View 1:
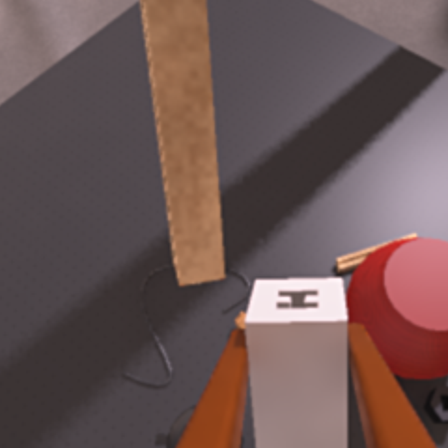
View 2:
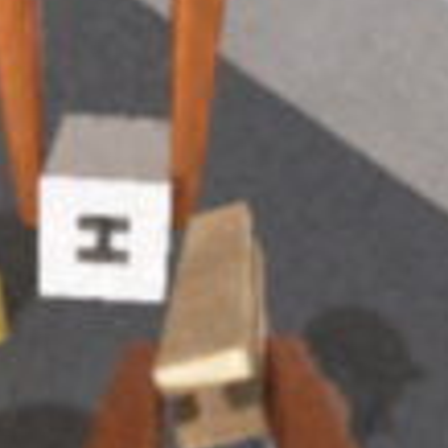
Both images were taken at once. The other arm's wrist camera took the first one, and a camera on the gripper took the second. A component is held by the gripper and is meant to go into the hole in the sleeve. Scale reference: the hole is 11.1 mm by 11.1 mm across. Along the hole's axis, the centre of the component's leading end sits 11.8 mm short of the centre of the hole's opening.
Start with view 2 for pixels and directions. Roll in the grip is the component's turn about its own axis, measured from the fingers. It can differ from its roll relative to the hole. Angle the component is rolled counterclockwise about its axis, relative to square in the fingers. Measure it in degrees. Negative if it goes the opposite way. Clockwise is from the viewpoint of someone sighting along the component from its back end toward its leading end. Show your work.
Across its leading end, its midline runs from (201, 242) to (250, 228)
Square in the fingers, that would run from (200, 236) to (251, 234)
So it's rolled about 14° counterclockwise
Answer: +14

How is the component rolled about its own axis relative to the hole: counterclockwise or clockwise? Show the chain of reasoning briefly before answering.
Across its leading end, its midline runs from (201, 242) to (250, 228)
Matched to the hole, that would run from (200, 233) to (251, 237)
So it's rolled about 21° counterclockwise
Answer: Counterclockwise

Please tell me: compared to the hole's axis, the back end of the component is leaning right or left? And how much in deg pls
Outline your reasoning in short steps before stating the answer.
Leading end at (225, 235)
50 mm back along its center line: (219, 315)
If it were straight, that would be at (237, 365)
The difference has a component of 21.5 px left
At about 6.79 px/mm, that's 21.5 / 6.79 = 3.2 mm
Its back end leans asin(3.2 / 50) = 4° that way, so its leading end points right
Answer: Left, 4 degrees

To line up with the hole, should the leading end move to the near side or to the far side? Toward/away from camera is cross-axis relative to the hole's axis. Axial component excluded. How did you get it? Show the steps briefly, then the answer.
View 2: leading end at (225, 235), hole at (103, 240)
View 1: leading end at (198, 271), hole at (297, 298)
Let g be the gap along the axis, d the offset away from view 2's camera, and s the offset to the right in view 2
s ≈ 24.0 mm
In view 2 it looks -5.1 mm out along the axis: 0.39 g + 0.91 d - 0.13 s = -5.1
In view 1 it looks 7.8 mm out along the axis: 0.9 g + 0.44 d + 0.02 s = 7.8
Solving: g = 11.6 mm, d = -7.2 mm
Answer: Far side

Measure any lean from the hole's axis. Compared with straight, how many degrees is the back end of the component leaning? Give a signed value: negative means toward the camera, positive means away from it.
-9°

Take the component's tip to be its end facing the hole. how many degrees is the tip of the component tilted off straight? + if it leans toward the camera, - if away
-9°

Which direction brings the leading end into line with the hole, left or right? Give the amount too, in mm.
Left, 24.0 mm

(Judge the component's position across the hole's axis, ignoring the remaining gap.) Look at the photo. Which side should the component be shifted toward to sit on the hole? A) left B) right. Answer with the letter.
A
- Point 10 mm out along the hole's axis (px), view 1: (295, 264)
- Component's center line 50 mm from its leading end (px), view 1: (177, 56)
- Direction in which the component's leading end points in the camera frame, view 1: [-0.02, 0.86, 0.52]
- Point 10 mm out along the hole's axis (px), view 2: (100, 260)
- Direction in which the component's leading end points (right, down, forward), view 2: [0.03, -0.23, 0.97]
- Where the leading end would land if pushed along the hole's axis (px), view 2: (223, 213)
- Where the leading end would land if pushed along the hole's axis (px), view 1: (204, 313)

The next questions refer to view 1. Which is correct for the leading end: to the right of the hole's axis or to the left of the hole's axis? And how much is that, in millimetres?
Left, 24.8 mm

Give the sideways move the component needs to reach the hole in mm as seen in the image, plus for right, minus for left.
+24.8 mm
